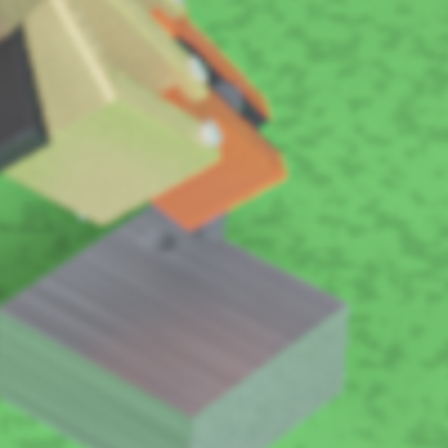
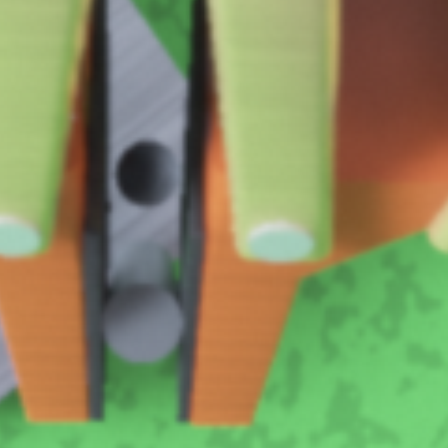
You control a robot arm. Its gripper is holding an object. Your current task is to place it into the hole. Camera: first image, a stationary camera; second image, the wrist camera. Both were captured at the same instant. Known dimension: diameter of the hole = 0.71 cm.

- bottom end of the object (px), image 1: (209, 229)
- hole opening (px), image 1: (159, 241)
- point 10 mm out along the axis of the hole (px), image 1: (160, 200)
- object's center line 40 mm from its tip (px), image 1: (224, 96)
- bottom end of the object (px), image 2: (143, 271)
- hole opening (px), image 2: (147, 173)
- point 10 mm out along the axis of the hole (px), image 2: (173, 180)
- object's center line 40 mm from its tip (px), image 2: (142, 323)
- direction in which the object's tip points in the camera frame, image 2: [0.02, -0.19, 0.98]
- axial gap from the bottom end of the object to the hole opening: 2.2 mm
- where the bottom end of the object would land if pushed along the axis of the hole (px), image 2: (138, 268)
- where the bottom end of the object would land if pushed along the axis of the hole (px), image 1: (209, 237)
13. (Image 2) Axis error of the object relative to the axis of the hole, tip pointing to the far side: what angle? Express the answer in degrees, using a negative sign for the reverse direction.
+15
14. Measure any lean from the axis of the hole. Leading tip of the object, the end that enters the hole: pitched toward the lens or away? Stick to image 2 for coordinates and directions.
Away
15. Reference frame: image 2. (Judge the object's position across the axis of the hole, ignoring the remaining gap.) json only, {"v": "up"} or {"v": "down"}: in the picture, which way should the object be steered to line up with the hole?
{"v": "up"}
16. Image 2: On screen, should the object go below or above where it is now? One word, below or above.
above
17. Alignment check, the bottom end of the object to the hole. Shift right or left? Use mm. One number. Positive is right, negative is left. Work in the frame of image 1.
-10.0
